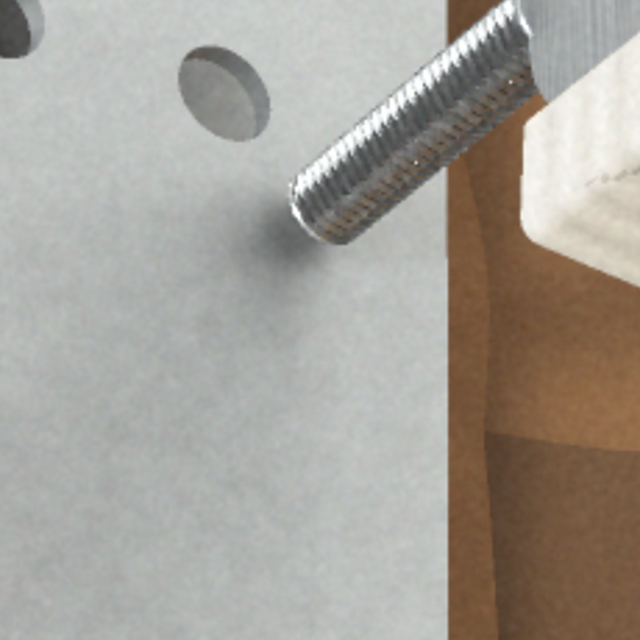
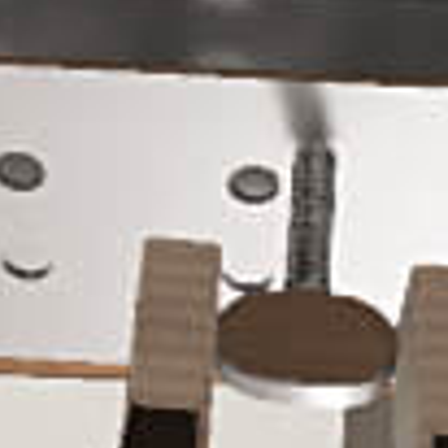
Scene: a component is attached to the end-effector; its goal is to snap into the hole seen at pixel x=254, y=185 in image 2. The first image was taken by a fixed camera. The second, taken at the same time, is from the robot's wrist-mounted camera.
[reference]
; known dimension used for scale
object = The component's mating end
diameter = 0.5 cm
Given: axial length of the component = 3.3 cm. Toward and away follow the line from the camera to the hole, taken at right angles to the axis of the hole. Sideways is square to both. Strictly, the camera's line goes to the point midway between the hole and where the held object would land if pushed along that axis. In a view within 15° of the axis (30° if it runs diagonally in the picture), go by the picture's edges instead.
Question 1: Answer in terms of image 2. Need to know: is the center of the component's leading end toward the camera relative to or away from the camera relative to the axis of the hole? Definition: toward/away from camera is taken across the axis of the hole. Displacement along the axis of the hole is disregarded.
toward
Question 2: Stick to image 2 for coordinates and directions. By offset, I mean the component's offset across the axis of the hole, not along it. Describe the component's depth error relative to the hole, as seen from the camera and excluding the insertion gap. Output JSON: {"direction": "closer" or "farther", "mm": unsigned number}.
{"direction": "closer", "mm": 5}
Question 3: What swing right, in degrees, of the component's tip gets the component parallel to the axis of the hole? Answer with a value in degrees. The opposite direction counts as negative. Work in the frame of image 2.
-2
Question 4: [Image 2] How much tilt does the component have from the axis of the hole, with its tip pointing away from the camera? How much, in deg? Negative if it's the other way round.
1
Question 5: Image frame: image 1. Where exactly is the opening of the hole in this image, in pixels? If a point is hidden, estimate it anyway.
(224, 93)
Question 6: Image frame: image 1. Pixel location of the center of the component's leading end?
(322, 208)
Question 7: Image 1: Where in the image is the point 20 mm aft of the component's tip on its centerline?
(540, 29)
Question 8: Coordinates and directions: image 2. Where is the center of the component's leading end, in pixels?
(315, 159)
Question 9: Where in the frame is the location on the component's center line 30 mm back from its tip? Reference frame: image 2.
(303, 367)
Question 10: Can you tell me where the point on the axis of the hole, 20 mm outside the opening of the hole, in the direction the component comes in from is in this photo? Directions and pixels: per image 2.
(247, 318)
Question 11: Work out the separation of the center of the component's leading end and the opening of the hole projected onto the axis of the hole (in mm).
1 mm
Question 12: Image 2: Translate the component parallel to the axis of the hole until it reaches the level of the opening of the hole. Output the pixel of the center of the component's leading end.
(315, 150)
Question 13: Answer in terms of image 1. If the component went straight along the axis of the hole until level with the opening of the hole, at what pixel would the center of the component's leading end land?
(308, 220)
